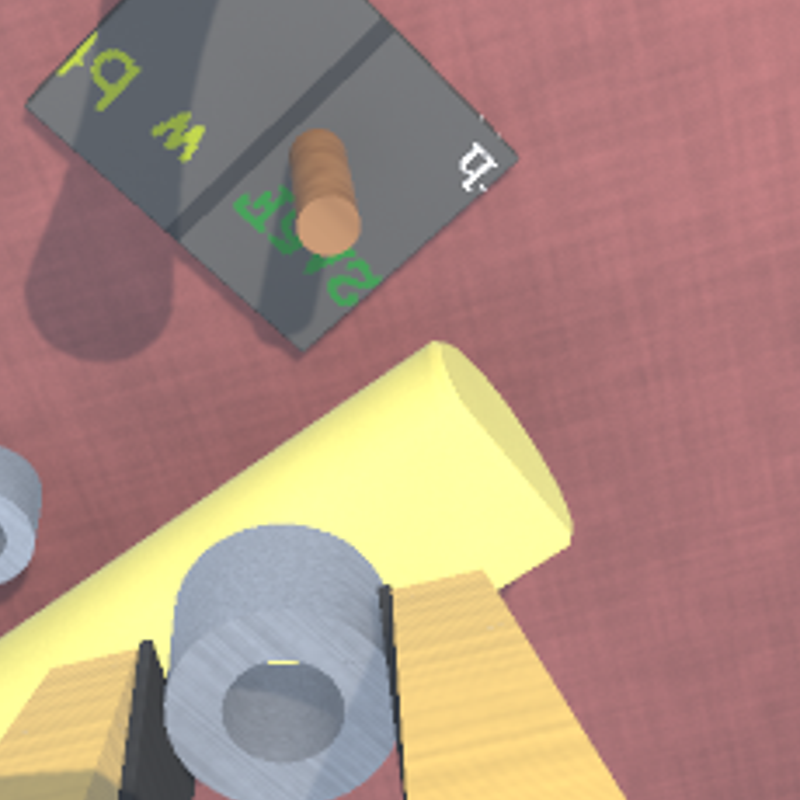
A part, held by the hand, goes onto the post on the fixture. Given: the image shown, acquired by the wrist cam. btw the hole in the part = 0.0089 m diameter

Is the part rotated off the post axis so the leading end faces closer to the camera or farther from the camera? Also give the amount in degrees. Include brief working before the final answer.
If it were straight, the part would be seen about 37° from end-on
It's seen about 31° from end-on
Its rear end leans 37 - 31 = 6° closer to the camera, so its leading end points farther from the camera
Answer: Farther, 6°

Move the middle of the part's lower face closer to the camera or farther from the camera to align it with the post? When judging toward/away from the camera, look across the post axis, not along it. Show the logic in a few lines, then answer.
Leading end at x=282, y=617, post at x=328, y=226
Gap along the axis ≈ 79.6 mm
Pushed straight on, it lands at x=257, y=223
Its miss has a component of 10.7 px closer to the camera
Scale that way ≈ 7.59 px/mm
Offset = 10.7 / 7.59 = 1.4 mm
Answer: Farther

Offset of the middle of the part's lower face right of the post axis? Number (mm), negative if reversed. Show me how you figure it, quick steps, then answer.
Leading end at x=282, y=617, post at x=328, y=226
Gap along the axis ≈ 79.6 mm
Pushed straight on, it lands at x=257, y=223
Its miss has a component of 70.9 px left
Scale that way ≈ 8.18 px/mm
Offset = 70.9 / 8.18 = 8.7 mm
Answer: -8.7
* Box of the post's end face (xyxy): [297, 196, 360, 255]
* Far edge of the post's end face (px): x=331, y=255
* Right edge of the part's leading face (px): x=389, y=606
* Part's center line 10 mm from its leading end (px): x=282, y=687
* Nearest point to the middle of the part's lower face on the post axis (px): x=391, y=619
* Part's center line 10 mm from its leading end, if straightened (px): x=287, y=698
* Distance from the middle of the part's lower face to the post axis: 8.8 mm
